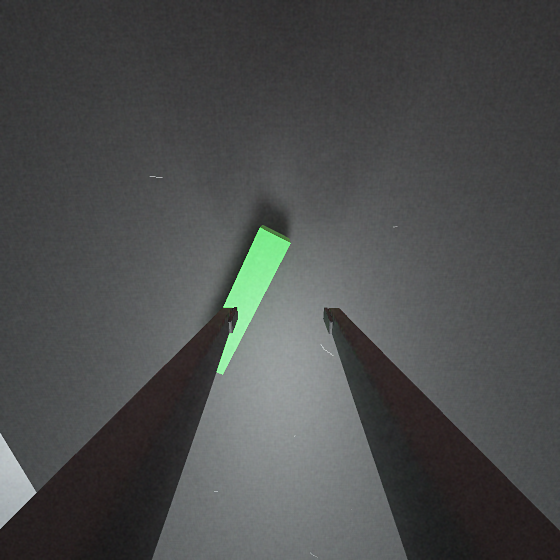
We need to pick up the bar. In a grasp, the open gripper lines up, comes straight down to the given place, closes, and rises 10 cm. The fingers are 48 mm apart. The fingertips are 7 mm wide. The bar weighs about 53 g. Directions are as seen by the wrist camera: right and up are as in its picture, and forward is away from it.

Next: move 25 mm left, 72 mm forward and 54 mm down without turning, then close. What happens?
A finger hits the bar on the way in.
